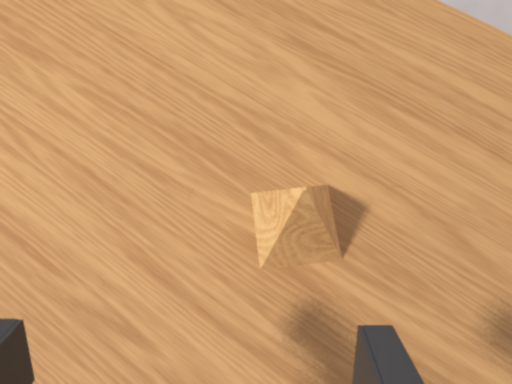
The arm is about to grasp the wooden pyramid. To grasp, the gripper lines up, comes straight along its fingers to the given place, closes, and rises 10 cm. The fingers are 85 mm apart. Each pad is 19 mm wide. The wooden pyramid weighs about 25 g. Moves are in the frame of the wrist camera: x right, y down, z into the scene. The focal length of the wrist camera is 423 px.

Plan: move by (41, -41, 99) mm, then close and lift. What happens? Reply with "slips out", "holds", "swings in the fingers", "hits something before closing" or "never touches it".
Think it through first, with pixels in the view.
Open fingertips: (218, 192) and (390, 194)
Their height above the table: 41 mm
Way in: clear.
The fingers overlap it by 16 mm from their tips.
Width at the pads: 19 mm
Once gripped, the pads press on it about 25° from head-on.
Weight: about 25 g
Center of mass: (297, 217)
The pads can hold that.
Answer: holds
